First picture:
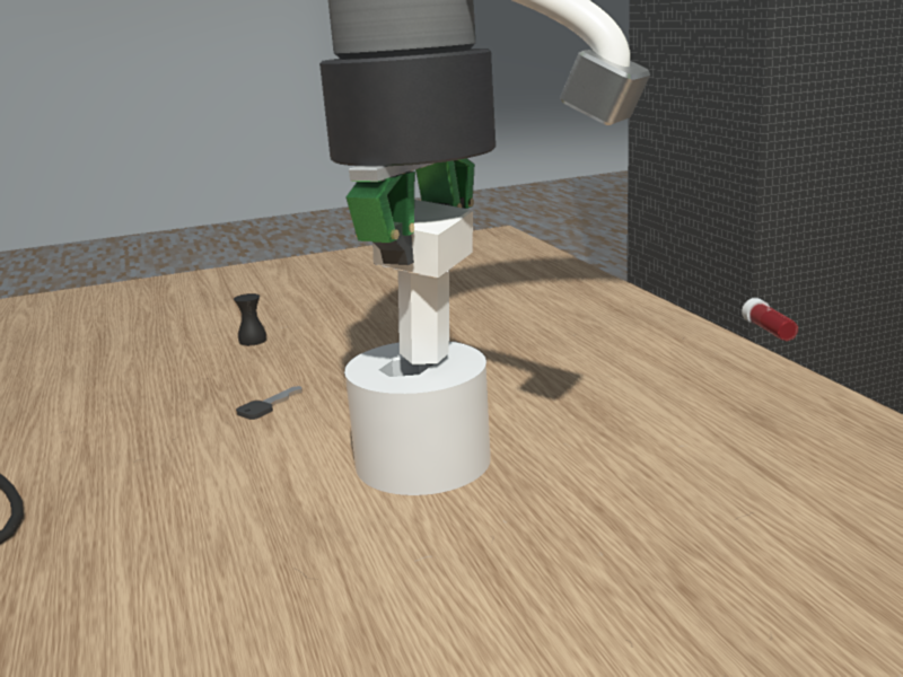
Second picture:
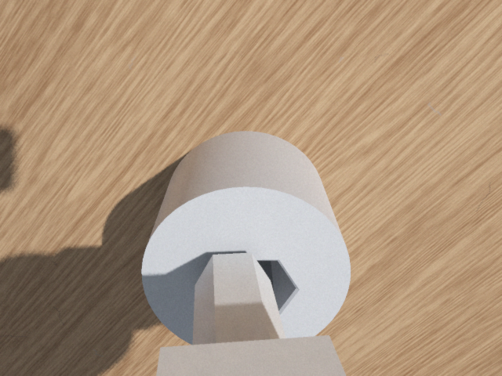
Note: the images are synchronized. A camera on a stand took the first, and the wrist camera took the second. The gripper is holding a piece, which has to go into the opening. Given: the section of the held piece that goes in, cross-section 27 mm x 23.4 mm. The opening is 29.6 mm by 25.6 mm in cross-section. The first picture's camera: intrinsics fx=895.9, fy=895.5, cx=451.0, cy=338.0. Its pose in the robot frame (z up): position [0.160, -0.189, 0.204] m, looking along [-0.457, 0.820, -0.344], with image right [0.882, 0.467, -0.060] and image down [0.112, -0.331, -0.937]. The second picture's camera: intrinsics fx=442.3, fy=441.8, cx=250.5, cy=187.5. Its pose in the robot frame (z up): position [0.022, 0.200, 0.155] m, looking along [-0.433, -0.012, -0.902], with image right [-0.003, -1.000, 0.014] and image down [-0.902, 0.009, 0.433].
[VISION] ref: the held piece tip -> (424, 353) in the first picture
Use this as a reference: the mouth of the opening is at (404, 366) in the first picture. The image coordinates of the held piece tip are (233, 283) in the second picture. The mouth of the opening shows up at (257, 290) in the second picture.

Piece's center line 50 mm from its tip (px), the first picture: (423, 269)
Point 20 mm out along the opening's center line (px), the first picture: (401, 332)
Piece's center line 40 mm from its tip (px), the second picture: (241, 359)
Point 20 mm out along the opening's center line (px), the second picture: (258, 328)
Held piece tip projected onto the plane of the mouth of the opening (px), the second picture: (233, 273)
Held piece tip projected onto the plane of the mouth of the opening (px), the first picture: (425, 362)
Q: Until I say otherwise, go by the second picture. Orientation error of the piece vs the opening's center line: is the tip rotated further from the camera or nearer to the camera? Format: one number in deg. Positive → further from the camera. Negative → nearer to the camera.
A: 7
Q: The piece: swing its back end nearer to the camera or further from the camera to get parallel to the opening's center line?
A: Further
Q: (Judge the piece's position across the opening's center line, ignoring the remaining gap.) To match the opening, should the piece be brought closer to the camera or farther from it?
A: Farther
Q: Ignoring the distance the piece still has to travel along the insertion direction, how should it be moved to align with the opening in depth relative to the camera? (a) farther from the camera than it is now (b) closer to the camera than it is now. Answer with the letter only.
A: a
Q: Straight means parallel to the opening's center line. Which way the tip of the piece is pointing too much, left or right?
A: It points too much to the left.
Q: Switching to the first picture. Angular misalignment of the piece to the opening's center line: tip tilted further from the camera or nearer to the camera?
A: Further
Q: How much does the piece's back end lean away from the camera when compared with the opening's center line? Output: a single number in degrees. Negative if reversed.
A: -8
